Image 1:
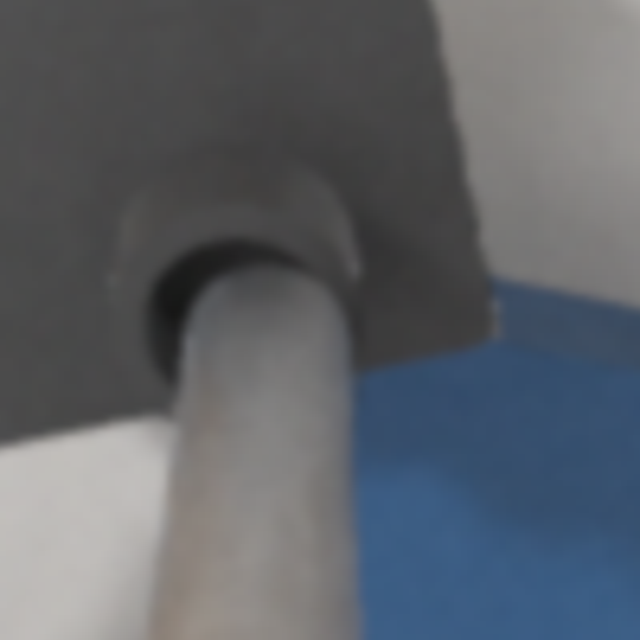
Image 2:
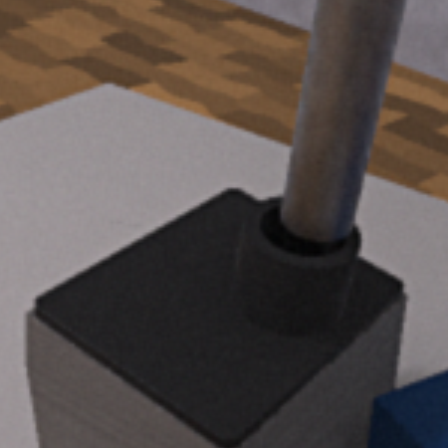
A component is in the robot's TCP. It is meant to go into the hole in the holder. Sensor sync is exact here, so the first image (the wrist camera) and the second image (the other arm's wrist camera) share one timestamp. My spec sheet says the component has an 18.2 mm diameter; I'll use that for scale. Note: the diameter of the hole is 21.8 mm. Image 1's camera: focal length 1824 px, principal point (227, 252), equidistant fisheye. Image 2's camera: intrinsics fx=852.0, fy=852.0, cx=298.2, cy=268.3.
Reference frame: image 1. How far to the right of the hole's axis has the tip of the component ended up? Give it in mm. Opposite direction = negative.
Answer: 3.5

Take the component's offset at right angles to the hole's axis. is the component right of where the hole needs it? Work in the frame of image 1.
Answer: yes

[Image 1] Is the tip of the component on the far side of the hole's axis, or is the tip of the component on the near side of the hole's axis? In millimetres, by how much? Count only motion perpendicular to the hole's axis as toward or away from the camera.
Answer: far side, 0.7 mm

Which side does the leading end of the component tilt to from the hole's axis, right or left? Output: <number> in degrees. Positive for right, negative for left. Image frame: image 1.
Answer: 2

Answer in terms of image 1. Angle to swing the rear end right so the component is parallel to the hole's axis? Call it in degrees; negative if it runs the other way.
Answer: 2
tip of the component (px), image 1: (267, 339)
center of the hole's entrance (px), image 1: (236, 325)
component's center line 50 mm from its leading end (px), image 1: (256, 569)
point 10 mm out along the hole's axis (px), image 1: (237, 362)
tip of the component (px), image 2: (317, 218)
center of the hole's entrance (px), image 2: (303, 229)
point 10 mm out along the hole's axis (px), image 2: (310, 196)
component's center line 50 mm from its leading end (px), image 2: (355, 27)
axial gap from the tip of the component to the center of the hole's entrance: 2.6 mm
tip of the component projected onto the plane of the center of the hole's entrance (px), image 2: (315, 227)
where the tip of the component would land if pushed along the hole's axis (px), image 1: (266, 330)
